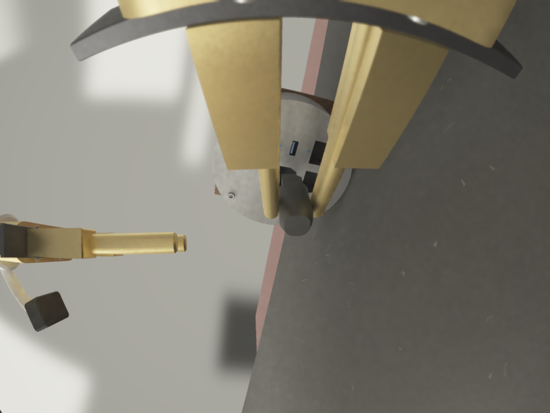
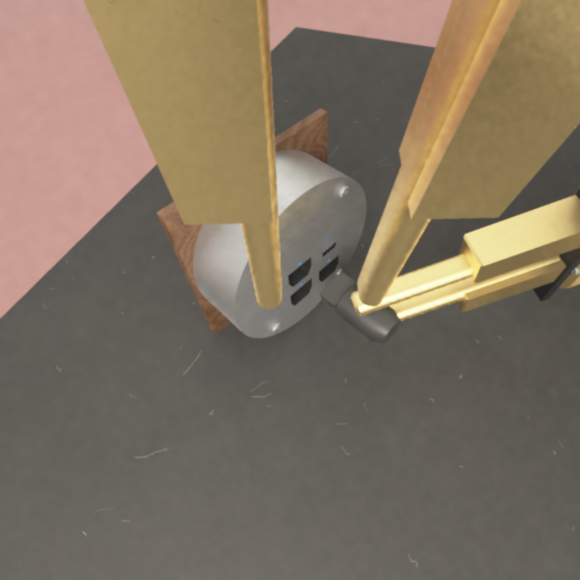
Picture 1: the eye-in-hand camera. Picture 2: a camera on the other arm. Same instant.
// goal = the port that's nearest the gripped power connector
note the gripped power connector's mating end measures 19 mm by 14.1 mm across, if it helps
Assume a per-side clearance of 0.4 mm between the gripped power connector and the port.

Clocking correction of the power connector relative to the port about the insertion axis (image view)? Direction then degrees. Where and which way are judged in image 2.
CW 12.8 deg

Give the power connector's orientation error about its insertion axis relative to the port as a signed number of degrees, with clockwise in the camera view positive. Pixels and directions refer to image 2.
-12.8°

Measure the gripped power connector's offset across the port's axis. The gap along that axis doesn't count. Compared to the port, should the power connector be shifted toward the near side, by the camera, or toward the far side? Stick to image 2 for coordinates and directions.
Toward the near side, 4.2 mm.

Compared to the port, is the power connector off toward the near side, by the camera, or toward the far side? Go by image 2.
Toward the far side, 4.2 mm.

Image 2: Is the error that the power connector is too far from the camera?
Yes

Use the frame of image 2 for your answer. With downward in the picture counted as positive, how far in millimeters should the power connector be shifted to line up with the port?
+4.8 mm
